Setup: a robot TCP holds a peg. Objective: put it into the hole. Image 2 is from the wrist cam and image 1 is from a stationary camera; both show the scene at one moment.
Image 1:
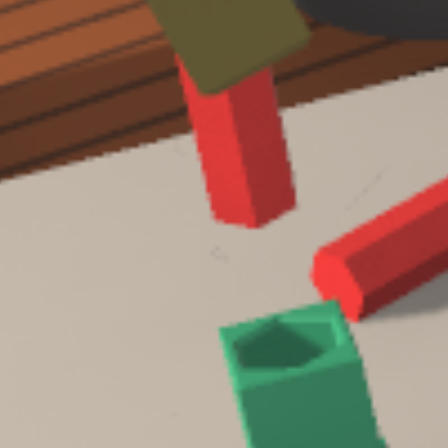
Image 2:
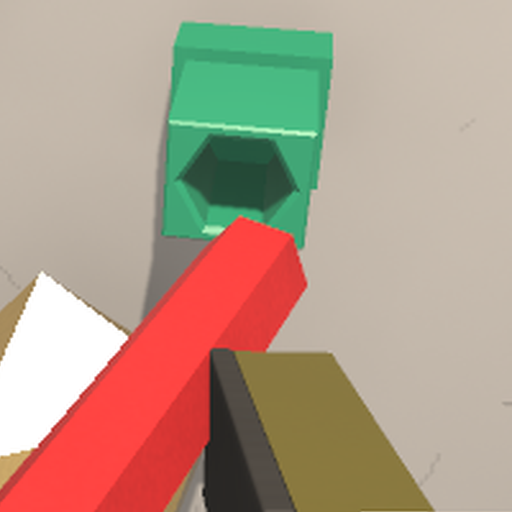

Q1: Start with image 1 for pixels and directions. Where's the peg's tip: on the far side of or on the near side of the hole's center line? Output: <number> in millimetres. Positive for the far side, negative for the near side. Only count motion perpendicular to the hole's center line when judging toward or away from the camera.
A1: 3.4
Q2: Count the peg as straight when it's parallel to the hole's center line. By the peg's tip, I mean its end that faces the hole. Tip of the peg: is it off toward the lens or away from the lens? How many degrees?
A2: Away from the lens, 16°
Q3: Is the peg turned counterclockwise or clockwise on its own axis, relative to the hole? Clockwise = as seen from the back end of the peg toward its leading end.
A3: Clockwise
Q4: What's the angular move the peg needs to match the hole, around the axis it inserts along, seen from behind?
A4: 7 degrees counterclockwise
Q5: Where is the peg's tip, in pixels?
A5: (253, 197)
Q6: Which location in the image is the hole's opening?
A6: (288, 341)
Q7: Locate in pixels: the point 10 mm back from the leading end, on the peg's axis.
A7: (241, 142)
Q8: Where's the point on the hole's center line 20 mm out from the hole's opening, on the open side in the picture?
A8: (257, 213)
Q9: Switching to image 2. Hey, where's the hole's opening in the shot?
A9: (237, 187)
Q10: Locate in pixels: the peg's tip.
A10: (255, 266)
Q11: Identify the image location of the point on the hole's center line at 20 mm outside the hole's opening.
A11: (226, 258)
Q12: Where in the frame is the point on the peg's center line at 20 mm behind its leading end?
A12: (193, 349)
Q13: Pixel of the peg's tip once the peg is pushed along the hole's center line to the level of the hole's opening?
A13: (262, 191)
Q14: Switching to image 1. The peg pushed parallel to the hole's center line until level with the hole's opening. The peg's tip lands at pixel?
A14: (285, 330)
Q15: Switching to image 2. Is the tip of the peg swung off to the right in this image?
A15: Yes.
